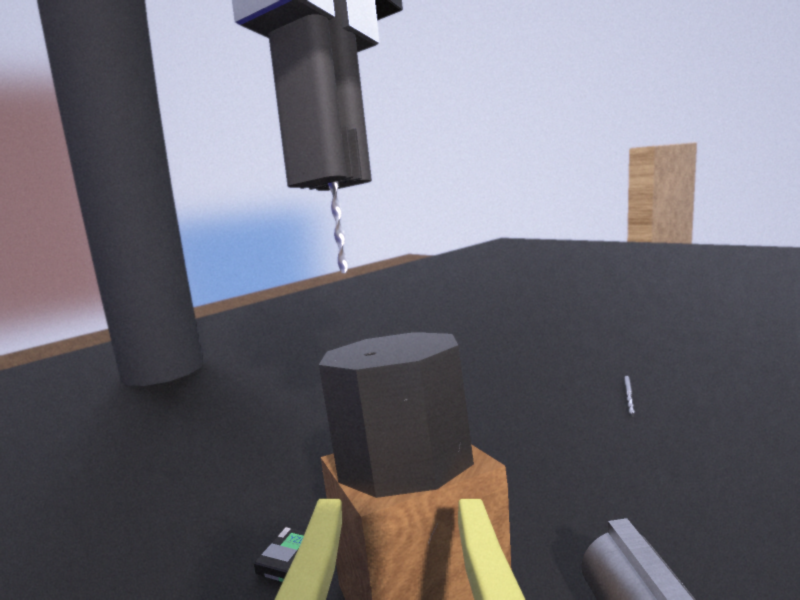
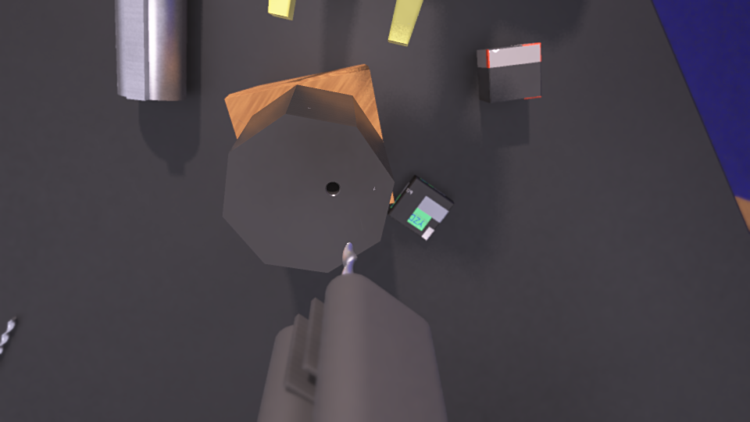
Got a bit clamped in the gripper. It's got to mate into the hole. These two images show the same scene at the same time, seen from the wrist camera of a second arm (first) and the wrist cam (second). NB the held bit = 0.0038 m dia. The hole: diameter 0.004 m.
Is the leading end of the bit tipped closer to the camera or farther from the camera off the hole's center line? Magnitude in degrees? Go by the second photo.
Closer, 2.5°

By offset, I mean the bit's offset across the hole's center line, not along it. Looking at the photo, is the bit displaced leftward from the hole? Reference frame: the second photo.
No

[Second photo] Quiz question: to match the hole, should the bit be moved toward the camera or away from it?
Toward it
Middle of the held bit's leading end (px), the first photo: [343, 272]
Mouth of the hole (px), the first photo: [370, 353]
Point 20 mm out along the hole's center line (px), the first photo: [361, 299]
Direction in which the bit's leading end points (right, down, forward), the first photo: [0.11, 0.99, 0.07]
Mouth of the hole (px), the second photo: [332, 188]
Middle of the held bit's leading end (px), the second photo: [350, 248]
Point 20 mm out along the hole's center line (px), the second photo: [332, 217]
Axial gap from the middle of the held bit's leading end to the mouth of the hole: 30.3 mm
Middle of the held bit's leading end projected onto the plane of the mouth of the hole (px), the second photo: [347, 200]
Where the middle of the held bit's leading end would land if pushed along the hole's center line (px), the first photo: [356, 354]
